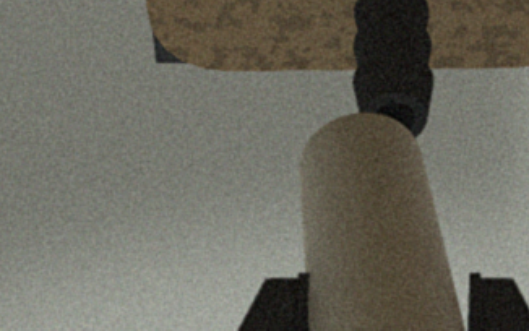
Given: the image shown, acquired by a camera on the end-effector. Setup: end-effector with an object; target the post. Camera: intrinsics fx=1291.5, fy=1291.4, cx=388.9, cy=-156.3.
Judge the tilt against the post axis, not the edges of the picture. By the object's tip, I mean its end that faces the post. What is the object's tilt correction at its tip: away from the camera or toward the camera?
The tip needs 13° toward the camera.
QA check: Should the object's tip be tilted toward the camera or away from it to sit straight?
The tip should be tilted 13° toward the camera.
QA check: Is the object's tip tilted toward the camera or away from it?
The tip is tilted 13° away from the camera.
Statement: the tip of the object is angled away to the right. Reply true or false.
false
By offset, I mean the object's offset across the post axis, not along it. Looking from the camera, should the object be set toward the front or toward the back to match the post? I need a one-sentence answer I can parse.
It should be set toward the back.
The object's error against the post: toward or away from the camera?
Toward
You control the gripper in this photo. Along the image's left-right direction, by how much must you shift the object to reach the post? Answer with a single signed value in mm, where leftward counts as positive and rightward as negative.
-4 mm
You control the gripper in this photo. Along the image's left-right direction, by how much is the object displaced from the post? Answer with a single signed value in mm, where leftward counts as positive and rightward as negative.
+4 mm
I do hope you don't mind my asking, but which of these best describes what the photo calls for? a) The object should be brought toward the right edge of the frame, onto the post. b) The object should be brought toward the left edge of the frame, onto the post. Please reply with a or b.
a
